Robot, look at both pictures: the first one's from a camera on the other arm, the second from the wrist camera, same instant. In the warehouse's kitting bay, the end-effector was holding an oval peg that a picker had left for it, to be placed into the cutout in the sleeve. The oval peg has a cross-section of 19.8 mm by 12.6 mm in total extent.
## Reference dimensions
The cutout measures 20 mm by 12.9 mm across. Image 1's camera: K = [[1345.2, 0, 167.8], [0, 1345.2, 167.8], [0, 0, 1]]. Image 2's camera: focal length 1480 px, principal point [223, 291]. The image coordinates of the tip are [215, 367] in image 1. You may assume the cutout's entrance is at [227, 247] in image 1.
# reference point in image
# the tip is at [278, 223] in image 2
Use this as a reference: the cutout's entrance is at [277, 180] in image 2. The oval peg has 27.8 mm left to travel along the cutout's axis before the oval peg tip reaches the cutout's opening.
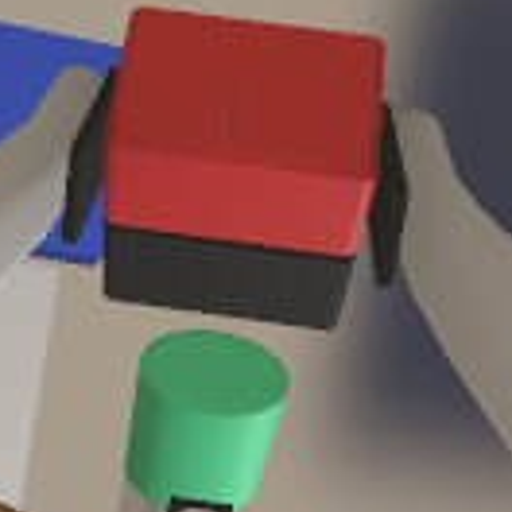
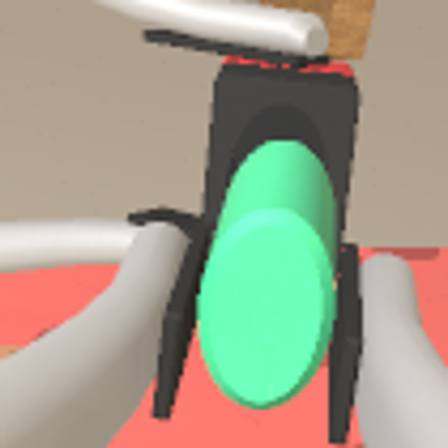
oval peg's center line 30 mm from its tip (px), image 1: [191, 471]
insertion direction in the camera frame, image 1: [0.04, -0.62, -0.79]
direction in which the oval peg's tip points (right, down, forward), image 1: [0.09, -0.63, -0.78]
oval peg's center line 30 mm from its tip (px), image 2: [266, 308]
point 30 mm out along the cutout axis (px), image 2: [273, 232]
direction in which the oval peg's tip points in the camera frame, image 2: [0.07, -0.31, 0.95]
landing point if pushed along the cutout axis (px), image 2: [281, 176]
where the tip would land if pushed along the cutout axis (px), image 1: [232, 244]
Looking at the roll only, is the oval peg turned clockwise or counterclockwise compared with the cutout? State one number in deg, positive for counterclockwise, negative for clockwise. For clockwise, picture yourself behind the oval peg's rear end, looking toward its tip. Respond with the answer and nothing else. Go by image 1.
0
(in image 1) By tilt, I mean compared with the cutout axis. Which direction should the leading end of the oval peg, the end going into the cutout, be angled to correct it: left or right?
left
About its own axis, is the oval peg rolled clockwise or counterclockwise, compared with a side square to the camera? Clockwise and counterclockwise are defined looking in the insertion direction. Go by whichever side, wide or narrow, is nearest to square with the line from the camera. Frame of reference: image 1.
clockwise
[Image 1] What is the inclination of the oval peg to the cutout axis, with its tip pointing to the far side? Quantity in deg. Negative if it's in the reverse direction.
1
